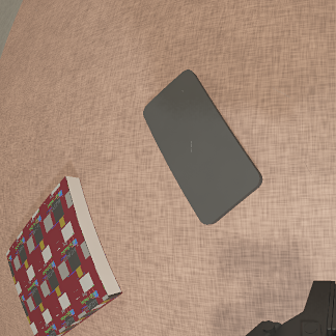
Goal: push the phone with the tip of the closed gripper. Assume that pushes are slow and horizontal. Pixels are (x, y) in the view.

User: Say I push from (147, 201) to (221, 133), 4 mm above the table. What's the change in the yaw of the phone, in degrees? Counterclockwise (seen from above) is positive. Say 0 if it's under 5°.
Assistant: 40
